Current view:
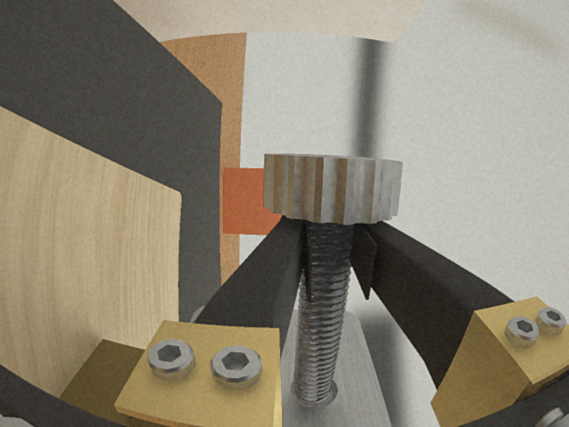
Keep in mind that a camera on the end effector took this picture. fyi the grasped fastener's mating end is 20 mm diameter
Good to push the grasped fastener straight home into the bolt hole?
Not yet. Swing the grasped fastener's rear end 3° nearer to the camera, pivoting on its tip. Move the grasped fastener 1.2 mm to the right and 1.7 mm further from the camera. Then push it straight in.
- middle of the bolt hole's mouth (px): (314, 389)
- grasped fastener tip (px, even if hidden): (311, 390)
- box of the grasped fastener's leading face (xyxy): [294, 378, 328, 403]
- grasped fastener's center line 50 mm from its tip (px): (321, 314)
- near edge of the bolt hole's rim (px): (311, 404)
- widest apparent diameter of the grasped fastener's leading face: 35 px
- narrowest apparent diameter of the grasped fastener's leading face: 25 px

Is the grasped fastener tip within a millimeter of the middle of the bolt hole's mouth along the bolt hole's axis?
yes
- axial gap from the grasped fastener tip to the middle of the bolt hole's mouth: 0.7 mm
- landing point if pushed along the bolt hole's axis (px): (311, 391)
